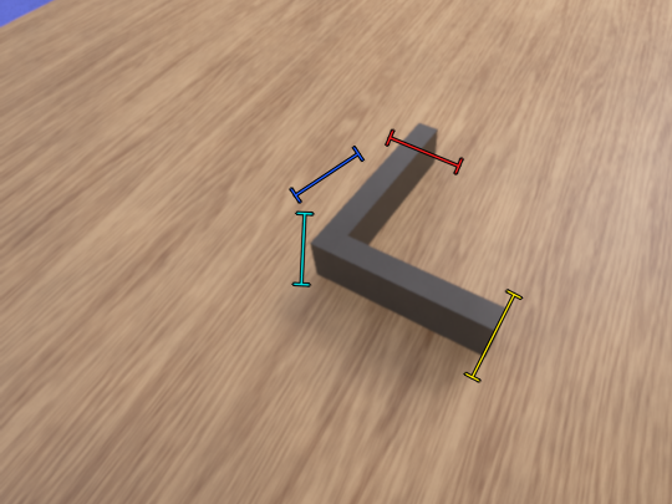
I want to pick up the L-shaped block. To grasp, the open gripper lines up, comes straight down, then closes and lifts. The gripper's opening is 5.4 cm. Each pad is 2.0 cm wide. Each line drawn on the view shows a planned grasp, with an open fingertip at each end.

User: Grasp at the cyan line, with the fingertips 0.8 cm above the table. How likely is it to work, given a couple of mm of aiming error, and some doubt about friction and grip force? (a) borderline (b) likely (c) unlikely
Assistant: c
